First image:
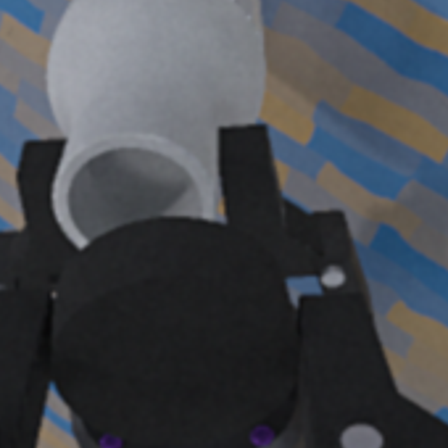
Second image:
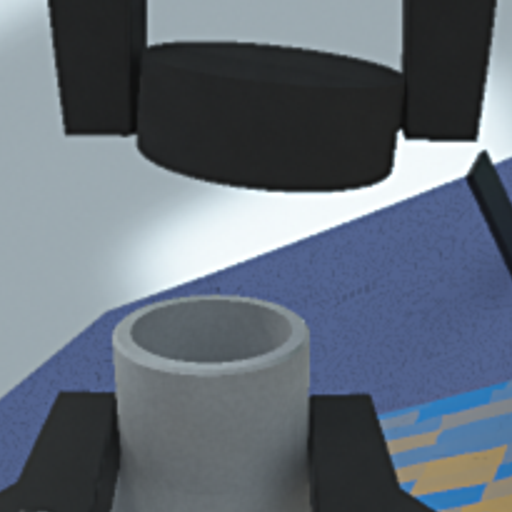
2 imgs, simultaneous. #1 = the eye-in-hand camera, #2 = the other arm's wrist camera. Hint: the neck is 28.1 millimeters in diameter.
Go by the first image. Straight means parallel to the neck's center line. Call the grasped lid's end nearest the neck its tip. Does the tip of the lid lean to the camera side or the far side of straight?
It leans to the camera side, by 2°.
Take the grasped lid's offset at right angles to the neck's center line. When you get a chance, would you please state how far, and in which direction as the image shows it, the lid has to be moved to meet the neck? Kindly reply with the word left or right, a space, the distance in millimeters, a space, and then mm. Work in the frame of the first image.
left 7.7 mm
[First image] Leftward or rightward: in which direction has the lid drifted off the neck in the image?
Rightward
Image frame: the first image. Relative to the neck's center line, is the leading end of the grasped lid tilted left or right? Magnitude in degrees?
6 degrees left
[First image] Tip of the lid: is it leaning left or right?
Left.
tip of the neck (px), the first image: (134, 205)
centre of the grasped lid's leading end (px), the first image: (171, 306)
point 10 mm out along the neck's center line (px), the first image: (128, 240)
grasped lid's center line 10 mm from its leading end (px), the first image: (175, 356)
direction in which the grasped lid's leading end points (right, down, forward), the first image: [-0.11, -0.45, 0.88]
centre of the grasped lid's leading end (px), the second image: (264, 154)
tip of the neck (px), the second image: (211, 328)
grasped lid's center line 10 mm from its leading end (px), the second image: (272, 79)
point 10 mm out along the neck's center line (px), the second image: (209, 262)
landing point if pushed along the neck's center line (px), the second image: (264, 332)
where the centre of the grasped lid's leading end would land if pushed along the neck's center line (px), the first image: (179, 209)
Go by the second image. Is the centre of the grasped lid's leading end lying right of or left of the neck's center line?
right
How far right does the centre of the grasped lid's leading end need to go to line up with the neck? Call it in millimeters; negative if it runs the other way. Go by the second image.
-7.6
